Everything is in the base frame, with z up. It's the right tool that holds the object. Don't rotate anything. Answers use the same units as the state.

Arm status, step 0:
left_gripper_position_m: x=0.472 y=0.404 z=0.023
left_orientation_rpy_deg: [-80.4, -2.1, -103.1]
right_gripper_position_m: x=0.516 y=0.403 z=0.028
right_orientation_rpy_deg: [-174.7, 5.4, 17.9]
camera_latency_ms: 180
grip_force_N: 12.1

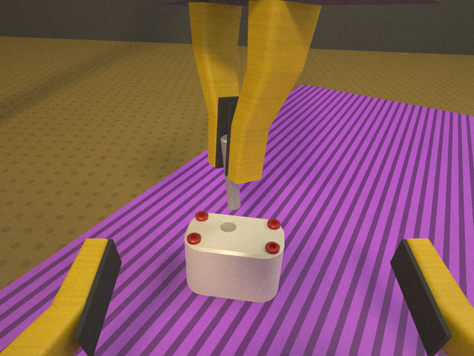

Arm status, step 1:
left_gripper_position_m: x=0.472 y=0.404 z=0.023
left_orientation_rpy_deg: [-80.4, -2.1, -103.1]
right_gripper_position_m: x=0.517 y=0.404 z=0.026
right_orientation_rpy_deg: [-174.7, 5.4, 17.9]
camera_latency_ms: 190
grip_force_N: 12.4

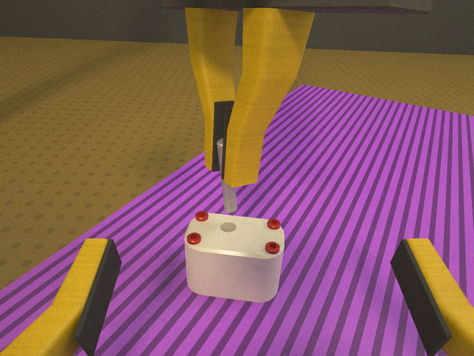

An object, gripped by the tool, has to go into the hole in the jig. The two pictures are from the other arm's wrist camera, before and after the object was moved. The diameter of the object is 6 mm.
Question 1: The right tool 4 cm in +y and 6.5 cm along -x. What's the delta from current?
x=-0.065 y=0.040 z=0.000
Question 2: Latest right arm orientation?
[-174.7, 5.4, 17.9]
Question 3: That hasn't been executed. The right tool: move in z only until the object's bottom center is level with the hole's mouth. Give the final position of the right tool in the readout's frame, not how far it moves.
x=0.517 y=0.404 z=0.016
